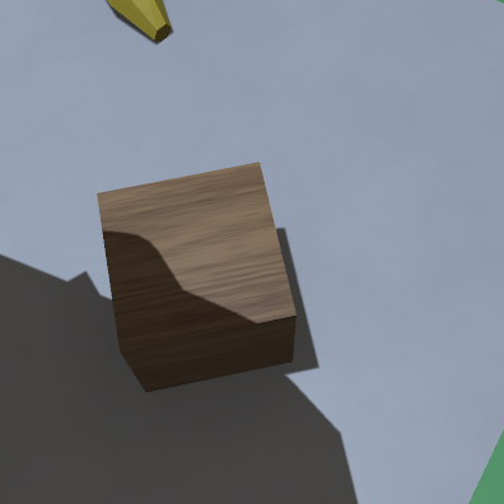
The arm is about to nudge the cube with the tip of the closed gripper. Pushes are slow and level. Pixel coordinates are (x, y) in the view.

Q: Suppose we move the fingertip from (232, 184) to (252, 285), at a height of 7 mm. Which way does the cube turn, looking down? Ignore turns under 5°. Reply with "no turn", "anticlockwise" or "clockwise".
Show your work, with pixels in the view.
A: In the view, it goes mostly down.
The center of mass is at (200, 282). Projected to the push's height, it's at (204, 302).
The push's line passes right of the center of mass.
Pushing down, right of the center of mass, turns it clockwise.
Answer: clockwise
